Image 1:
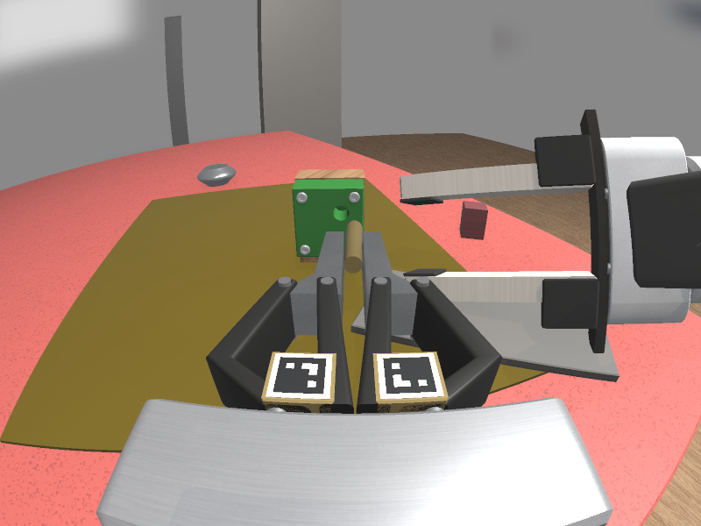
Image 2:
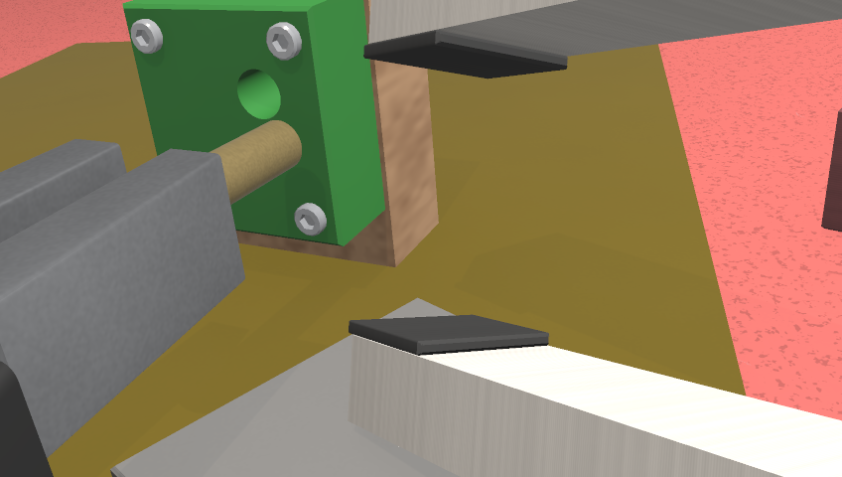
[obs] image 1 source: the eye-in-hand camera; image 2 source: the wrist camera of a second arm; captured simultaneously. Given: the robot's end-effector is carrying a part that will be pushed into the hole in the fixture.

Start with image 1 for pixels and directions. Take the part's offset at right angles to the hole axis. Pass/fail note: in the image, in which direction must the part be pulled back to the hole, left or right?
Left

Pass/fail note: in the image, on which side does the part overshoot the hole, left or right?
Right

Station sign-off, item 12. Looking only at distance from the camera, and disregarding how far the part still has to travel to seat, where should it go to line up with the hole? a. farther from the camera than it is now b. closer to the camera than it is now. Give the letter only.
b
